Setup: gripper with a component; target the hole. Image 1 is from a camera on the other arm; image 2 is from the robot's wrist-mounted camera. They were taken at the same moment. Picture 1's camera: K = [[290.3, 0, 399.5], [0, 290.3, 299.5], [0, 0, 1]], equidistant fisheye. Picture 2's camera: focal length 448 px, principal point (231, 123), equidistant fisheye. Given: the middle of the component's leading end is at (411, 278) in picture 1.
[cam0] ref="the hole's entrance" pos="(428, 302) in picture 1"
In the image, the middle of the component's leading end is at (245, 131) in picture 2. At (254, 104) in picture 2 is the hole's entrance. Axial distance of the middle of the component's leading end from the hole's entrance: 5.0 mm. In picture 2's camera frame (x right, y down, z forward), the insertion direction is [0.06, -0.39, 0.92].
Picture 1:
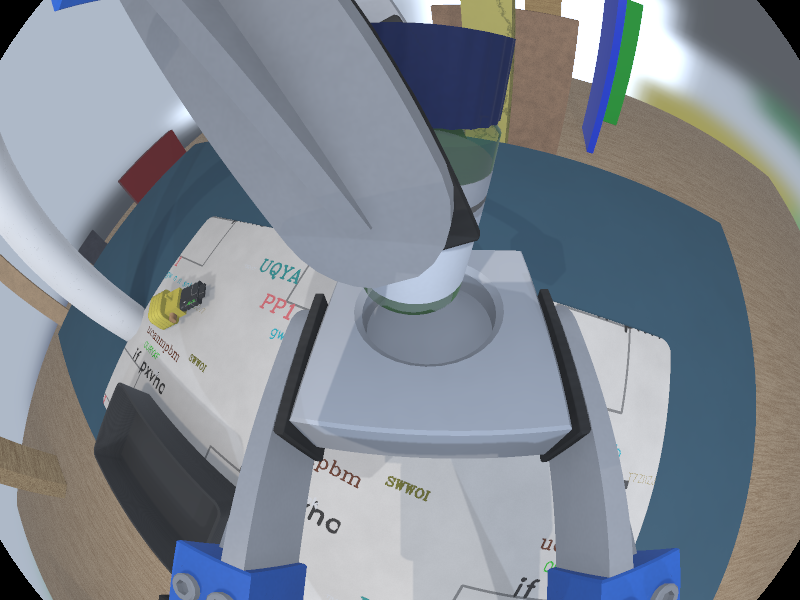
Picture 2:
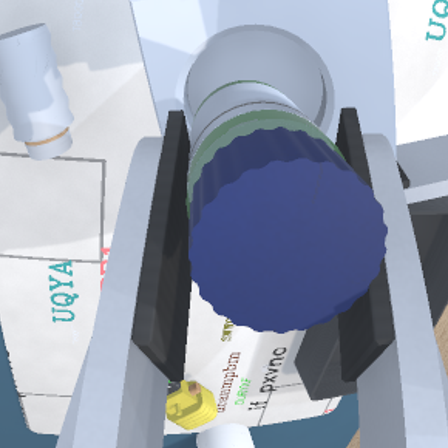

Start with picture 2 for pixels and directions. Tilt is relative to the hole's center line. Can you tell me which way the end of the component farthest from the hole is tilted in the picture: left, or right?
Right
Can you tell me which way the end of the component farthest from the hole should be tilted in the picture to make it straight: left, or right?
Left
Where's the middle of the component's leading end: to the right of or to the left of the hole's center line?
left
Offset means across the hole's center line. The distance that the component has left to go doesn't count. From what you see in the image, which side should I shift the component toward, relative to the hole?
The right
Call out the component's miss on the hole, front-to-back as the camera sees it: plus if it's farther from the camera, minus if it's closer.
+4 mm
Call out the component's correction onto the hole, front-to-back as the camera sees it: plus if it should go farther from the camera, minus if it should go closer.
-4 mm
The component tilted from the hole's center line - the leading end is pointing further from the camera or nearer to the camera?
further
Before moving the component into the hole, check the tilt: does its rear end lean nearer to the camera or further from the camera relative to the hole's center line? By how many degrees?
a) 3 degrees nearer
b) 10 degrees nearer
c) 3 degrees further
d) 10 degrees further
b
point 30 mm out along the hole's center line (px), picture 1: (423, 174)
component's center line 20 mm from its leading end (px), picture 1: (417, 204)
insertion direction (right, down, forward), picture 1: [0.09, 0.72, 0.69]
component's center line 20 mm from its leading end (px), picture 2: (256, 162)
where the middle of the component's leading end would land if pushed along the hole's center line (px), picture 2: (245, 122)
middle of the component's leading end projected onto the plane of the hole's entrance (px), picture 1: (412, 295)
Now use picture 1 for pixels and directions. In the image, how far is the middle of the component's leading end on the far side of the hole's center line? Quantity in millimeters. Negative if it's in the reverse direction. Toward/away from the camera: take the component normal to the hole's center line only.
+3
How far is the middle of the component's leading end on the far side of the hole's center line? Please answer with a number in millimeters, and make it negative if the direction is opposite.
+3
